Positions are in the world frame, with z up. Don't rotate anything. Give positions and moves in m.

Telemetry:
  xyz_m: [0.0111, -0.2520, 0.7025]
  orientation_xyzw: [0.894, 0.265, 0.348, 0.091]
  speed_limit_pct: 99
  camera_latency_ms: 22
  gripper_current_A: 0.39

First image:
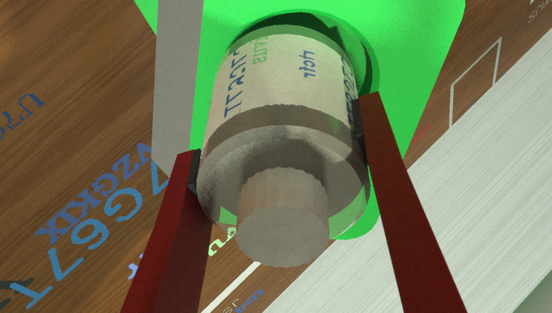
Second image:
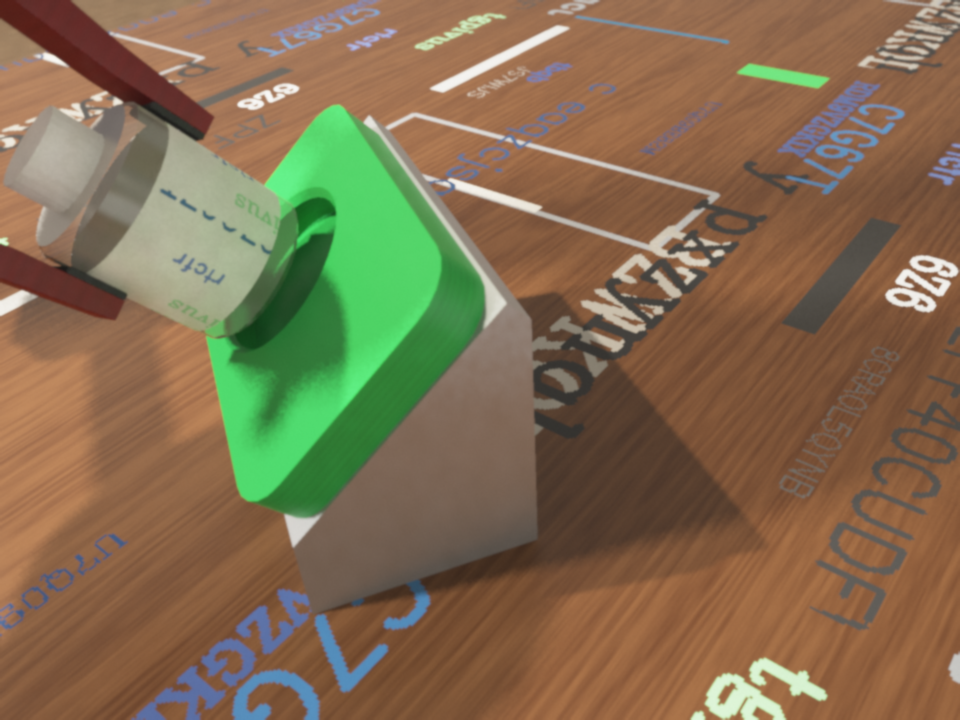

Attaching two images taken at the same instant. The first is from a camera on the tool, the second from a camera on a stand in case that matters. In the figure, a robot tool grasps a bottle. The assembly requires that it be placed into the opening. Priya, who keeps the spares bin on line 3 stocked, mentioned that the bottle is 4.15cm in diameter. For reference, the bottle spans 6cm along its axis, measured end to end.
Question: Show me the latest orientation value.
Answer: [0.894, 0.265, 0.348, 0.091]
